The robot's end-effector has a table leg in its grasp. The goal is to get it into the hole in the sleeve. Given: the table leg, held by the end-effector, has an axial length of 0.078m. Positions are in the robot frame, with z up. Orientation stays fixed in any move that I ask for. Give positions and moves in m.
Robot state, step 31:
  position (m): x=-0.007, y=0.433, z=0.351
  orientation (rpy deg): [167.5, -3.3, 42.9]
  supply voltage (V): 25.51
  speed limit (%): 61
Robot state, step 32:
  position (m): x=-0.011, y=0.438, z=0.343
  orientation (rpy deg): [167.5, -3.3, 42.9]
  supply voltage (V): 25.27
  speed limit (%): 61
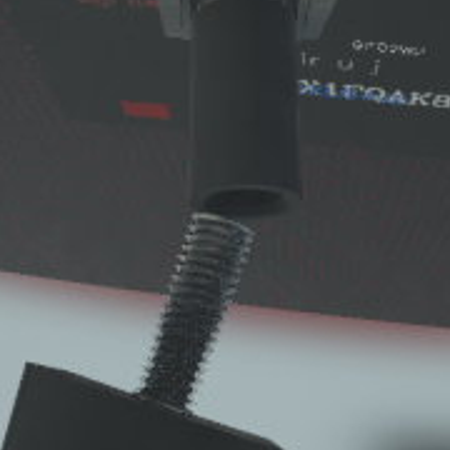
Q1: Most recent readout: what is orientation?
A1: [167.5, -3.3, 42.9]
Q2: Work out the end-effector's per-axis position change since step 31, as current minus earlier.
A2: x=-0.004, y=0.005, z=-0.008
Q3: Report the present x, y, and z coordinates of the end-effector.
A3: x=-0.011, y=0.438, z=0.343
